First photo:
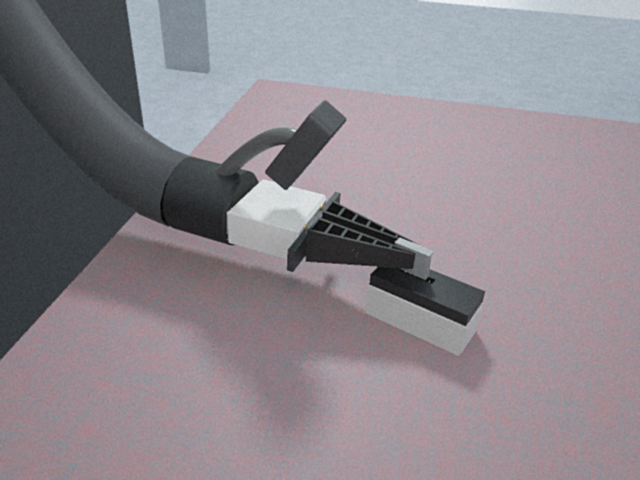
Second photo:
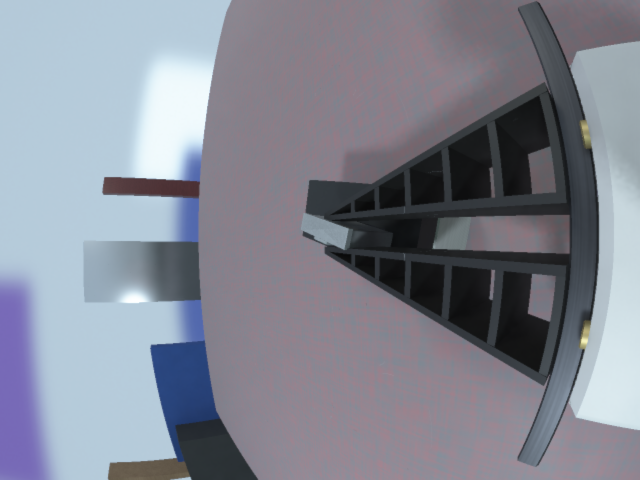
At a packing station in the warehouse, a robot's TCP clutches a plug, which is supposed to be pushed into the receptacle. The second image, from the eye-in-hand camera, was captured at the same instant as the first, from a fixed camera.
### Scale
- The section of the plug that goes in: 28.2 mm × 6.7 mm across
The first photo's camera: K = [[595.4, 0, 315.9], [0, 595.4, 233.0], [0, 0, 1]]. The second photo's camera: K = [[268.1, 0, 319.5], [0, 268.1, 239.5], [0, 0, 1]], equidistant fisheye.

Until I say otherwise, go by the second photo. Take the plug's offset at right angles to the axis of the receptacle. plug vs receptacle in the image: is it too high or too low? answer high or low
low
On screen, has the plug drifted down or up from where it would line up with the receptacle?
Down
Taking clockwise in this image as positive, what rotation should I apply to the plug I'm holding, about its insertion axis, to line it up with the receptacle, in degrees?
-2°
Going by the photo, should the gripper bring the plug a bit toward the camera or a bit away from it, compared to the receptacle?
A bit away from the camera, 5.8 mm.
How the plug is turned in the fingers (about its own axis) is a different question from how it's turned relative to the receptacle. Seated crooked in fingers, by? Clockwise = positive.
+14°
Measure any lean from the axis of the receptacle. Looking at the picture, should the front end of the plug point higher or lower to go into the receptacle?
higher
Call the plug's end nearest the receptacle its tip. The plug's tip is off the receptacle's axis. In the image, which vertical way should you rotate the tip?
Up
